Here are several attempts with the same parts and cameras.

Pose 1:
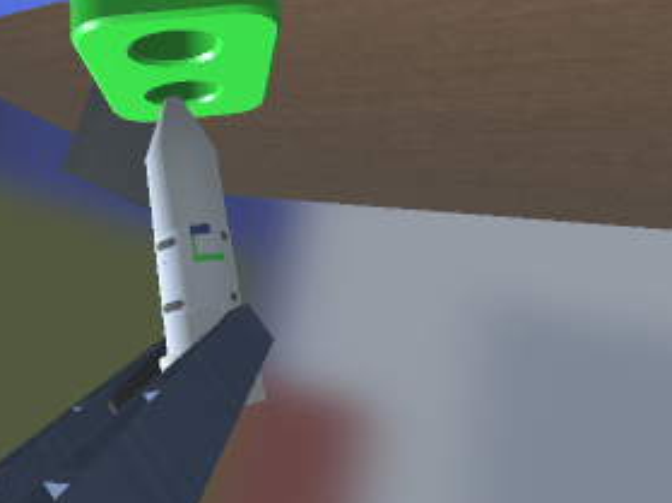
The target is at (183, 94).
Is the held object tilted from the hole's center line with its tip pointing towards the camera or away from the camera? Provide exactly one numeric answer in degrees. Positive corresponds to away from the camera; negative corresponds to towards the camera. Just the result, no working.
+7

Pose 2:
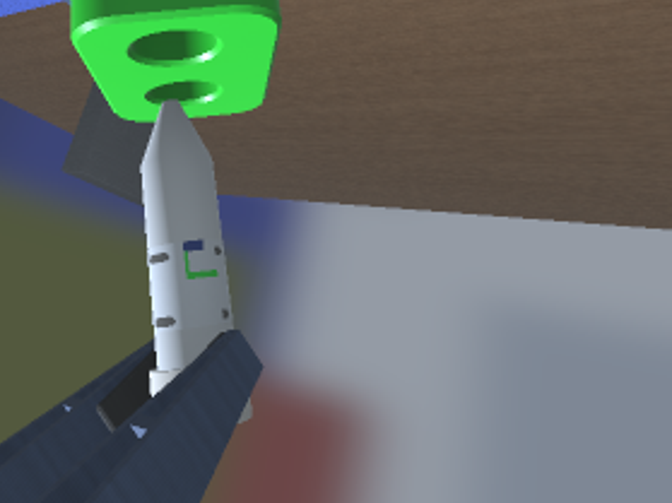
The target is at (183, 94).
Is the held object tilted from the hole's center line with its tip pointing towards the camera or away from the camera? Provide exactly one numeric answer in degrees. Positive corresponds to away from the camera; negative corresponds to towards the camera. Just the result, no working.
+1

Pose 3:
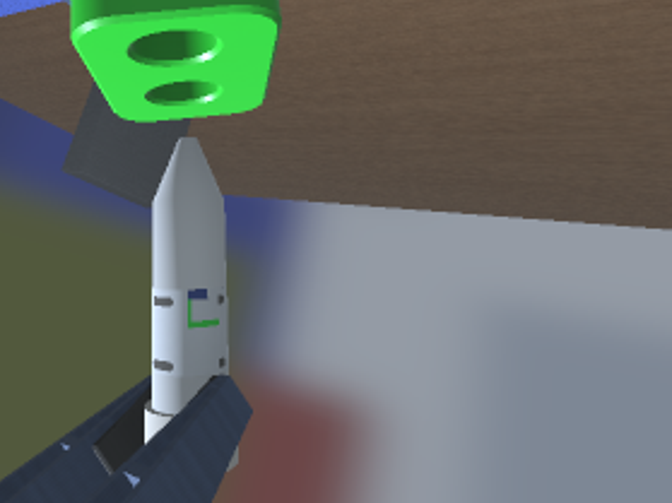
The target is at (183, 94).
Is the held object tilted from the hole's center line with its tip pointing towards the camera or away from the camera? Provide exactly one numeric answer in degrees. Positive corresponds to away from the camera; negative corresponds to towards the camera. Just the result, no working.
-5

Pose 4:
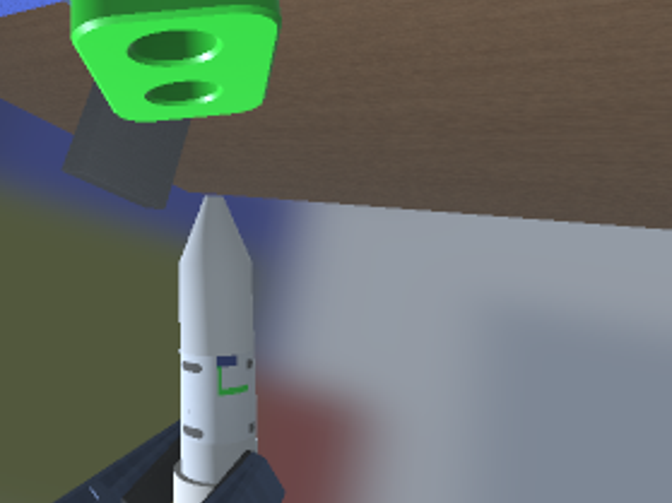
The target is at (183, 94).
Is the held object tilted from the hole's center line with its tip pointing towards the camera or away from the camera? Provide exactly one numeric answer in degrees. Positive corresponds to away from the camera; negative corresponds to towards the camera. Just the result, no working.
-7

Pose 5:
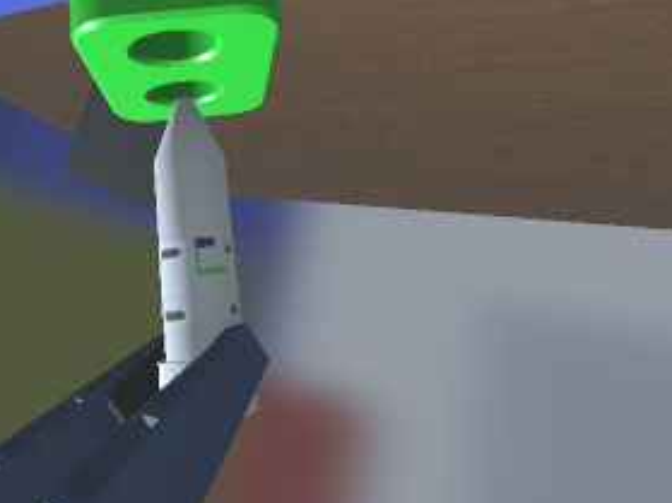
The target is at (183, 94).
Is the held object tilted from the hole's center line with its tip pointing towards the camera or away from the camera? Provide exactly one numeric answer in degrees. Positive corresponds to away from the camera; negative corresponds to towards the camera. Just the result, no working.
0

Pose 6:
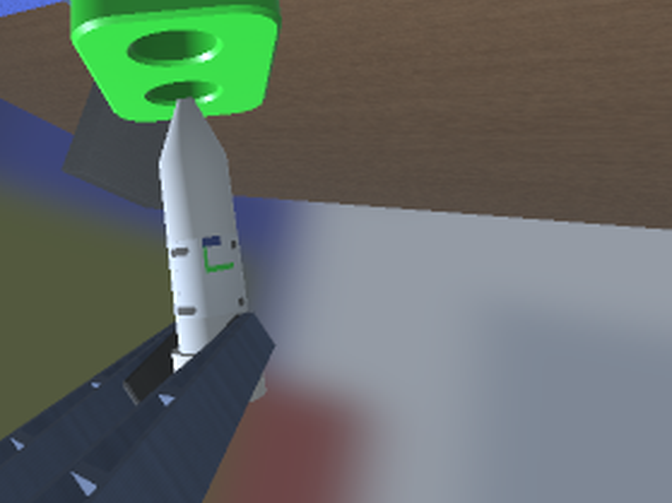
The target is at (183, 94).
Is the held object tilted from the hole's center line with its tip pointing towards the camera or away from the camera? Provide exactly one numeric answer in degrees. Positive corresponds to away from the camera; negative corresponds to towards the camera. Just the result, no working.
-6

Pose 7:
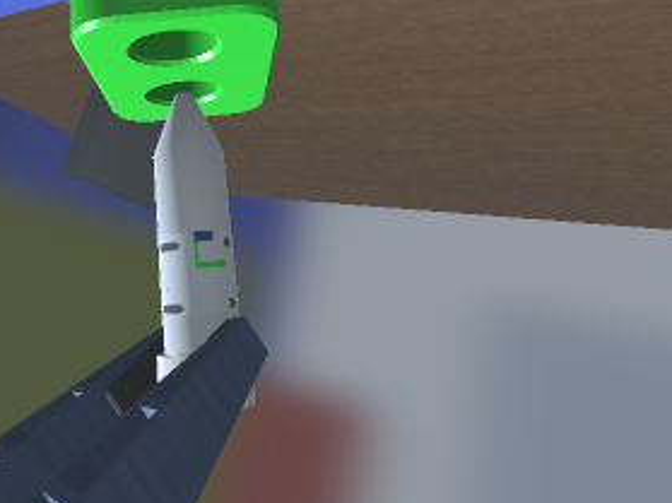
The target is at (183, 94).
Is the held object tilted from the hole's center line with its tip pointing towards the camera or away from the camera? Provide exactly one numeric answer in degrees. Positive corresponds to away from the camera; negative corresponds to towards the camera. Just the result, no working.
0

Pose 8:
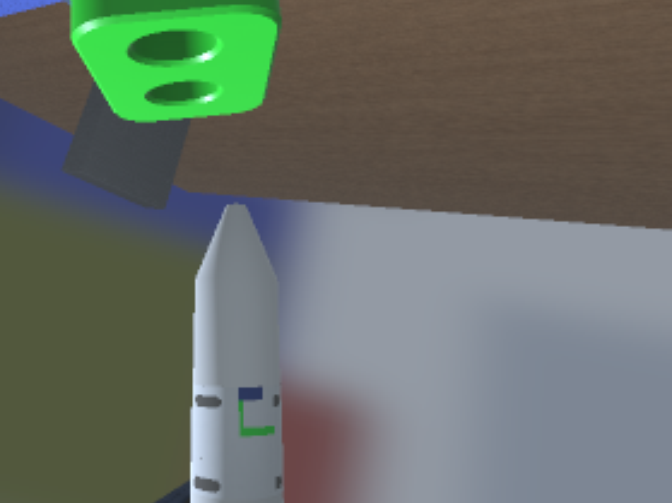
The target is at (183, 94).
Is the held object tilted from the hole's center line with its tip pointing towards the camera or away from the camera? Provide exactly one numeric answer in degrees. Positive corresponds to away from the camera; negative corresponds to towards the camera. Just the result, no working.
+3
